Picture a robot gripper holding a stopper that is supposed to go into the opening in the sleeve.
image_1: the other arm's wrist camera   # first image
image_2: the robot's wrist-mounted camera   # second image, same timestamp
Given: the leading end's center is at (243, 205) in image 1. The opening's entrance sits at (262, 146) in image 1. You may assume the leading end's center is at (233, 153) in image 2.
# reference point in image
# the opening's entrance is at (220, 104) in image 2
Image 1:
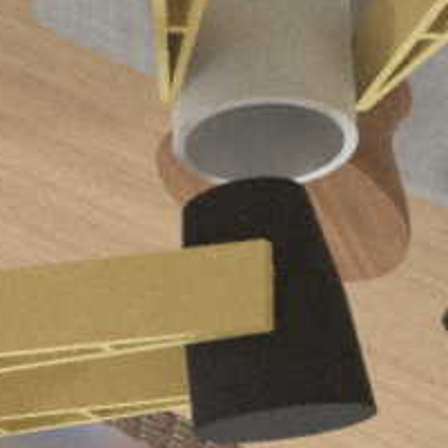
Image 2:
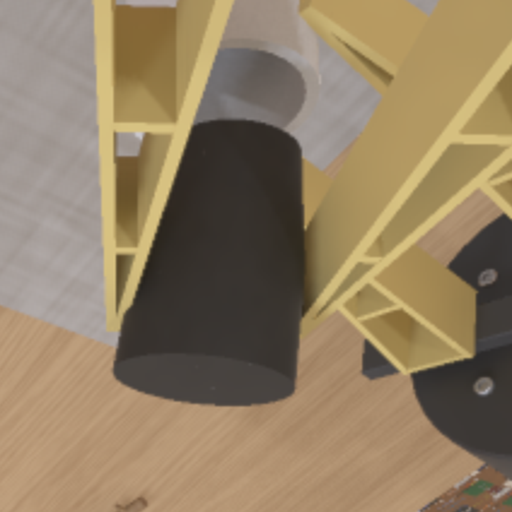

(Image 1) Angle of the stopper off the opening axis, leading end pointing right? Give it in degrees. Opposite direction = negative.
-9

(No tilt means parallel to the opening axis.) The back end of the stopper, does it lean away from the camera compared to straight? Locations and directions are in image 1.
Yes

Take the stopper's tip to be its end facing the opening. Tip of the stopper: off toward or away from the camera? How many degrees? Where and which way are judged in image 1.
Toward, 3°

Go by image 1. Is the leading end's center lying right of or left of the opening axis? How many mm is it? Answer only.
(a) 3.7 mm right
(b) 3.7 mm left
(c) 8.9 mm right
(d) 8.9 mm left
b

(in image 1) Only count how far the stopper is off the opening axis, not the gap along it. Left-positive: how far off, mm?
3.7 mm

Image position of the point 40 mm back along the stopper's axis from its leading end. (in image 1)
(281, 411)

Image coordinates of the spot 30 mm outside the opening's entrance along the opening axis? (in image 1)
(264, 290)

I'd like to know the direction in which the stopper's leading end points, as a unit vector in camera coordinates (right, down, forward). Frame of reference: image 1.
[-0.09, -0.93, 0.34]

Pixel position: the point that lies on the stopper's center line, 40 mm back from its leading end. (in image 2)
(203, 368)

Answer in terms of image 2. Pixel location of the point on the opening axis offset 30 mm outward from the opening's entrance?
(222, 251)

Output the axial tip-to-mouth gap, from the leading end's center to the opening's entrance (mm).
12.6 mm

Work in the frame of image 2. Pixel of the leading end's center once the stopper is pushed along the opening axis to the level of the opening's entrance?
(232, 92)

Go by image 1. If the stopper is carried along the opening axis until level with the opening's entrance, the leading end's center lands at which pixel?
(243, 147)
